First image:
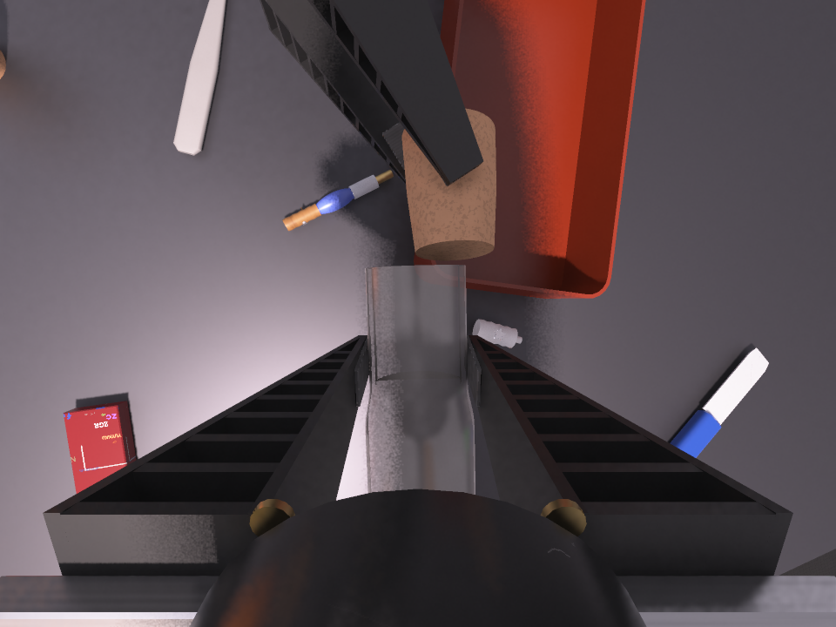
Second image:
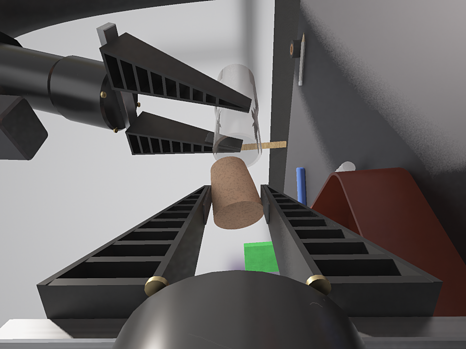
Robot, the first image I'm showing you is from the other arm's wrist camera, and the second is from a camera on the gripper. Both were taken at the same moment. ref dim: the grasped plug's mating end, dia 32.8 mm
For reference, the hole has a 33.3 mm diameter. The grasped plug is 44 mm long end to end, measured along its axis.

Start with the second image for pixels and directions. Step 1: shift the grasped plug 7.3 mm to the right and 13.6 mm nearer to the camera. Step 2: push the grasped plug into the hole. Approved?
Not yet. Tilt the grasped plug's tail end 11° to the left, pivoting on its leading end. Then make that move, and push it straight in.
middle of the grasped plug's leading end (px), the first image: (454, 251)
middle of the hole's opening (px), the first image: (415, 267)
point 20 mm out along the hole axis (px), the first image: (413, 213)
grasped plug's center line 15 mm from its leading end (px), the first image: (452, 211)
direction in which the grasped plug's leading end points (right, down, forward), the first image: [0.04, 0.99, -0.10]
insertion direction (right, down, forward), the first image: [0.03, 1.00, 0.09]
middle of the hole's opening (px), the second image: (237, 152)
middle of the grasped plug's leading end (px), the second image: (228, 169)
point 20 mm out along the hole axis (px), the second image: (237, 171)
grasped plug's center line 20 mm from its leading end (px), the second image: (232, 188)
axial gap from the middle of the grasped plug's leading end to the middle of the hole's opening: 5.1 mm
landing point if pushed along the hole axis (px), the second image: (228, 164)
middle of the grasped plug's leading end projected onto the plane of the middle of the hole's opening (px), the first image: (454, 265)
